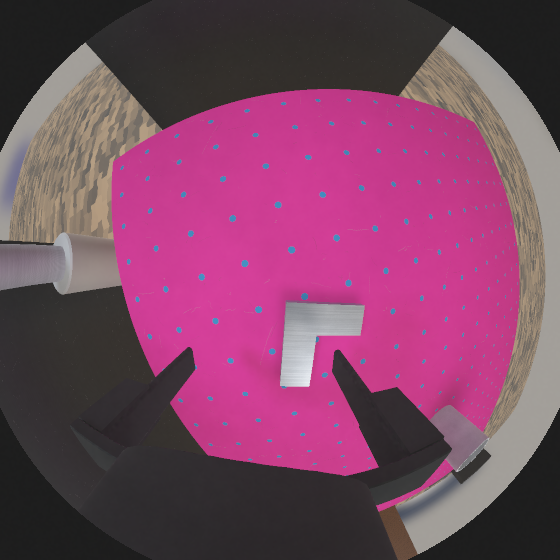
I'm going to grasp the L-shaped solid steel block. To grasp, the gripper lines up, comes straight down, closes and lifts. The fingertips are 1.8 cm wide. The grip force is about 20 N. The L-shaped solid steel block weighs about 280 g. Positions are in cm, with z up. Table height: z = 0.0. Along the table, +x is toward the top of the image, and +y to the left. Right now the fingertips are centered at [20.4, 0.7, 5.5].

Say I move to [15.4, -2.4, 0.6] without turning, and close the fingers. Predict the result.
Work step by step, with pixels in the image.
Open fingertips: [251, 382] and [344, 378]
Their height above the table: 0.6 cm
Way in: clear.
The fingers overlap it by 0.4 cm from their tips.
Width at the pads: 2.7 cm
Once gripped, the pads press on it head-on.
Weight: about 280 g
Center of mass: [312, 337], 4.8 cm horizontally from the middle of where it's gripped
The pads can hold that.
Answer: It's held firmly, and lifts cleanly.

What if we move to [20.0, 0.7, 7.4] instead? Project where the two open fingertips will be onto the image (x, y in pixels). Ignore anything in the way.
[183, 376] and [340, 381]

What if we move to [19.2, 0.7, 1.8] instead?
[212, 352] and [320, 353]

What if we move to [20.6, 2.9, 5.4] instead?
[167, 351] and [299, 359]

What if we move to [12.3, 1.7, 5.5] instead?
[201, 434] and [309, 440]
